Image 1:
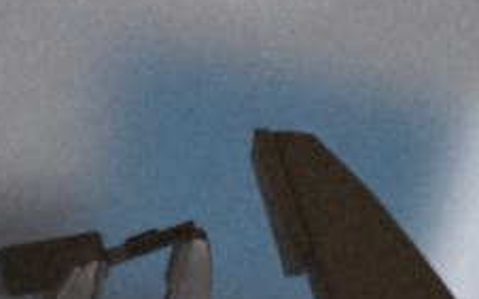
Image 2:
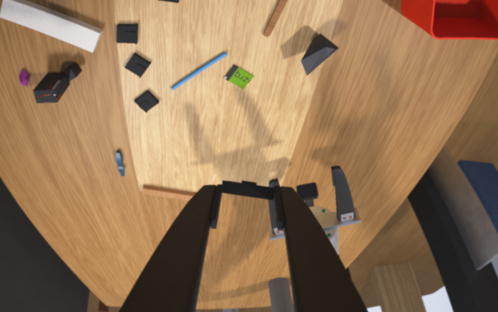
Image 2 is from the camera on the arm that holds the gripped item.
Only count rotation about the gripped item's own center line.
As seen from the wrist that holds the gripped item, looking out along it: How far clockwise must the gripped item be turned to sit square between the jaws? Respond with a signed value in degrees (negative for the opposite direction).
-7

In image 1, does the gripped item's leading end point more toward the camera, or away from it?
toward

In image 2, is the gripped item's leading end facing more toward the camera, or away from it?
away
